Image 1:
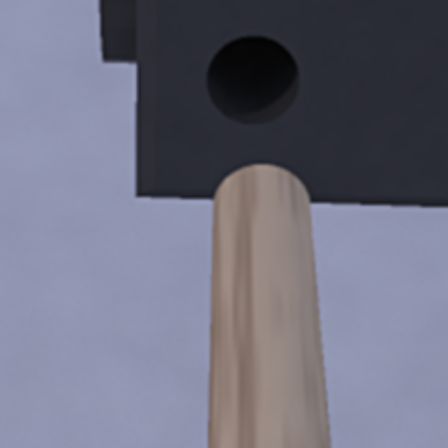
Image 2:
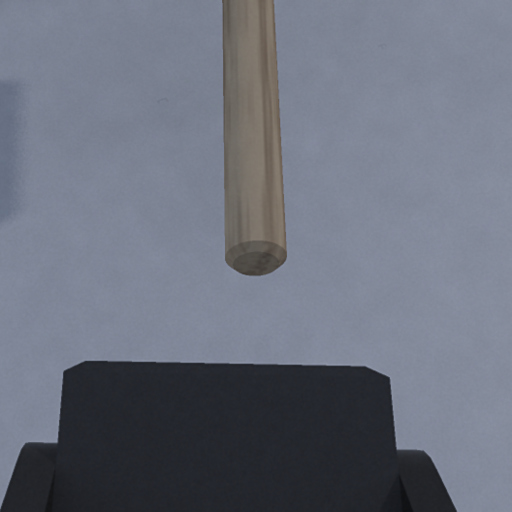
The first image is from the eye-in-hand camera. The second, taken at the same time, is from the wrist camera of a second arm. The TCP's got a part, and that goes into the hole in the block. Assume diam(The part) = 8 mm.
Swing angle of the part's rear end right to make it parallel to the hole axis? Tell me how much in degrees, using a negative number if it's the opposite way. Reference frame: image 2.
0

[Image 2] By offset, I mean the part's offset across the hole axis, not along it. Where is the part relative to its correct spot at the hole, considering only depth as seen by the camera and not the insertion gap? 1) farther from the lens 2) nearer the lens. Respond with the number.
1

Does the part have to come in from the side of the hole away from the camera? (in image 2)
Yes

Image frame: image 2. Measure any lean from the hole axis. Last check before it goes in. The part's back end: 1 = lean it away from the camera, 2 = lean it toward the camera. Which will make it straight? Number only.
2
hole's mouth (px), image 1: (253, 80)
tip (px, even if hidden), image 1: (261, 203)
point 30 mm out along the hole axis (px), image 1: (257, 221)
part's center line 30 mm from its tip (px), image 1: (268, 410)
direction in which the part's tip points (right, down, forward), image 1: [0.02, -0.57, 0.82]
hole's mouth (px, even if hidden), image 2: (267, 395)
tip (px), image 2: (256, 264)
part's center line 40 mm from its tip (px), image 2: (249, 37)
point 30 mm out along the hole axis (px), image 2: (261, 177)
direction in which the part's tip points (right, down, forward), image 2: [-0.01, 0.90, -0.43]
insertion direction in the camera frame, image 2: [-0.02, 0.92, -0.38]
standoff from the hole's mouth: 19.1 mm
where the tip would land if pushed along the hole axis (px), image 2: (259, 405)
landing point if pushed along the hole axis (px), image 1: (258, 117)
